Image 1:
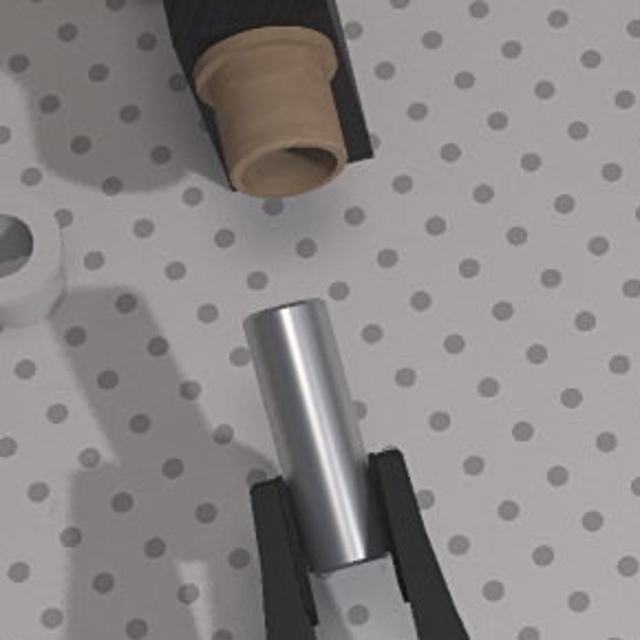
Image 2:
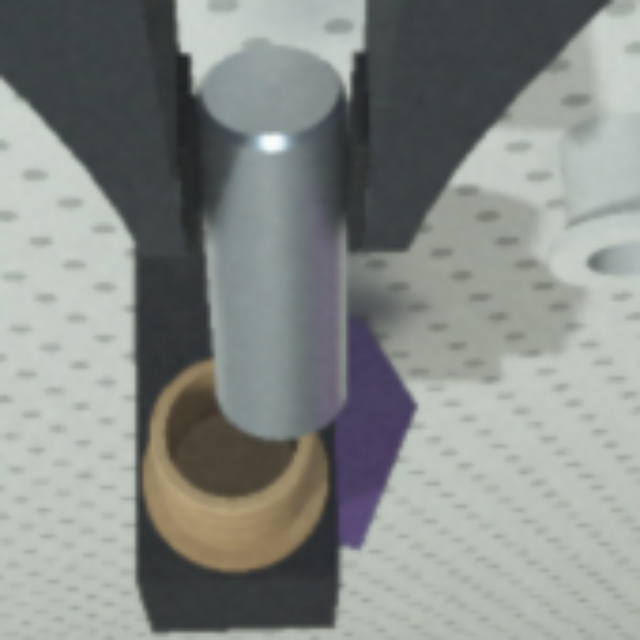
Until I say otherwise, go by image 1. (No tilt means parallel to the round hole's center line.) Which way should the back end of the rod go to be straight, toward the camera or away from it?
Toward the camera, by 20°.

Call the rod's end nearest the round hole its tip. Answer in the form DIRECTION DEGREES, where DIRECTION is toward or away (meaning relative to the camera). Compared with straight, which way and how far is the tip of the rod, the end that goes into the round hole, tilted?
toward 20

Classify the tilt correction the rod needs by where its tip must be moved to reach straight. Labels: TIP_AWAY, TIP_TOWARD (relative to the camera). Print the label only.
TIP_AWAY

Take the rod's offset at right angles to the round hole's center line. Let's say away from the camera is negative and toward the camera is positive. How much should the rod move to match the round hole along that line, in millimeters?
-3.2 mm

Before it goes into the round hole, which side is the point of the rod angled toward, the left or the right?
It's angled toward the left.

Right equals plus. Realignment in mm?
5.9 mm

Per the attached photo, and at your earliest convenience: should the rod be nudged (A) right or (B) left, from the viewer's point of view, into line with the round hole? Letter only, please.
A
